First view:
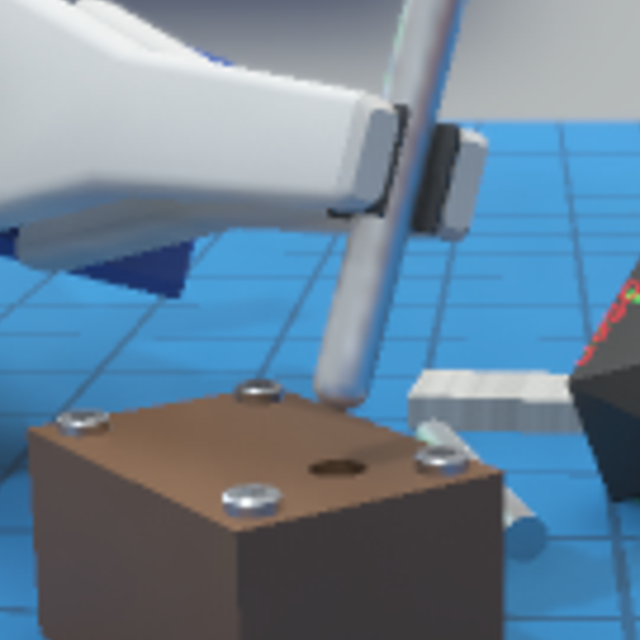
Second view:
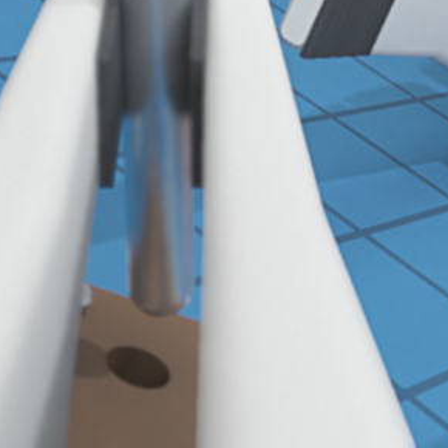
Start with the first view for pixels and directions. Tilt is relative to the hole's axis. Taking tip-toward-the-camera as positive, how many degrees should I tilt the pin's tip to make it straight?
-13 degrees

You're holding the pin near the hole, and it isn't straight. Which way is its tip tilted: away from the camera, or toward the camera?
toward

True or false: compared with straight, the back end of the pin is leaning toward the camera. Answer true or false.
false

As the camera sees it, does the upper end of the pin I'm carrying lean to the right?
Yes
